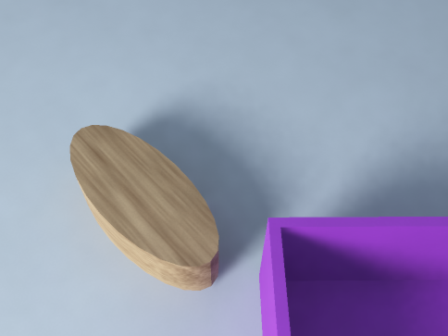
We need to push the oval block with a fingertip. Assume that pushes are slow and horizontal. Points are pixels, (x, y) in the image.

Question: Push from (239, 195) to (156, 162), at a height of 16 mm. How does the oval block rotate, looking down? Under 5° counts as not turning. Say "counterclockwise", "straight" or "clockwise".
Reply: counterclockwise
